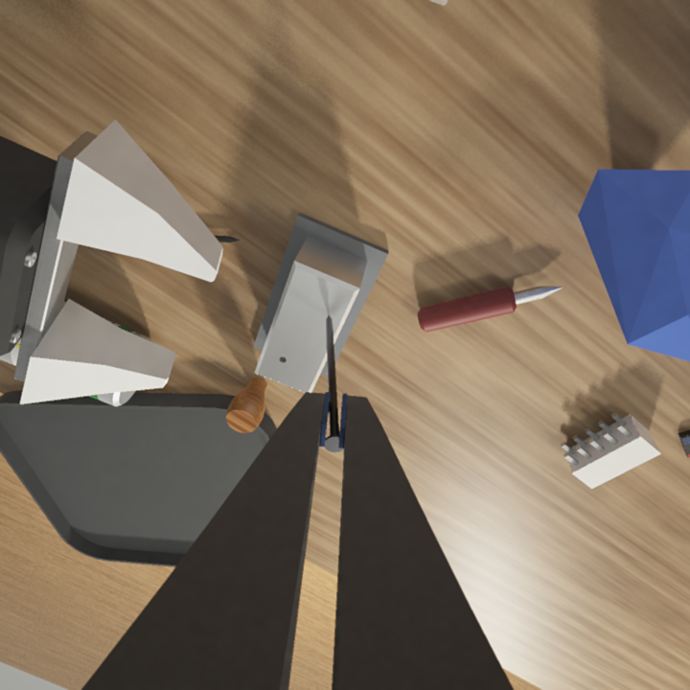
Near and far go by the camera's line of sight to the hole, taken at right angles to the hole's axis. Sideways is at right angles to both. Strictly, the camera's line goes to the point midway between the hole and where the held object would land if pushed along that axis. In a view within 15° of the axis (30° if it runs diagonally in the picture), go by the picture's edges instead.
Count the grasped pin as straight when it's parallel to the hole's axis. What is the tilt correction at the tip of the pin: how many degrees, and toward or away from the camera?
4° toward the camera
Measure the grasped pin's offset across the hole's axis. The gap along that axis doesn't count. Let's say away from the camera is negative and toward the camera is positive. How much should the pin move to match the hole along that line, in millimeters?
-33.5 mm
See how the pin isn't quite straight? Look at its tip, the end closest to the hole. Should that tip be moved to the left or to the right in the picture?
Right
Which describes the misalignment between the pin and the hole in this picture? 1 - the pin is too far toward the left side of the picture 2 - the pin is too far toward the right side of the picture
2
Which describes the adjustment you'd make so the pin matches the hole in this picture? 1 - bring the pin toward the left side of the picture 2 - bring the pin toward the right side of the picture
1
